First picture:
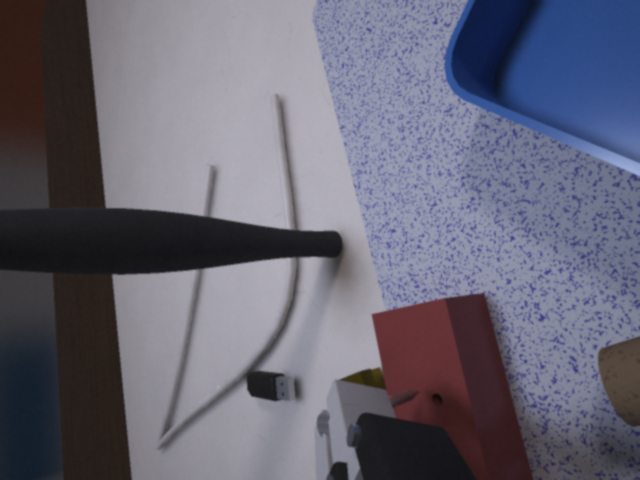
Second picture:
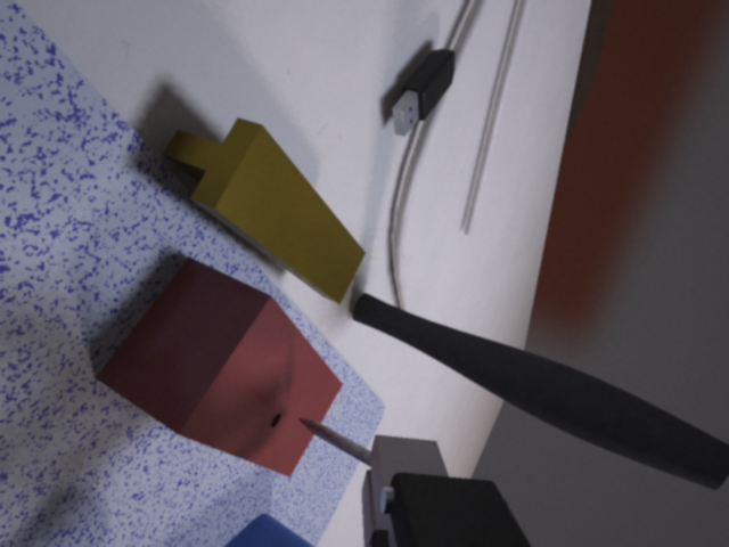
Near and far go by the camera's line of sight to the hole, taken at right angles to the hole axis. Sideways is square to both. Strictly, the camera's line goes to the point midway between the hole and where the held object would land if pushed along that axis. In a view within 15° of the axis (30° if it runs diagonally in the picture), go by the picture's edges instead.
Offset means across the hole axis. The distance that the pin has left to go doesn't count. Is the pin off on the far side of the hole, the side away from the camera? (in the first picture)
Yes
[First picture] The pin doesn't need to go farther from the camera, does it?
No, it doesn't.
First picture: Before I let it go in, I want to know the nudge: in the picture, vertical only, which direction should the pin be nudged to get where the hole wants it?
Down
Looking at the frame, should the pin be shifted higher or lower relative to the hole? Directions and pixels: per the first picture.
Lower
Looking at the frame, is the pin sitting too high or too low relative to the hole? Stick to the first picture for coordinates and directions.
Too high
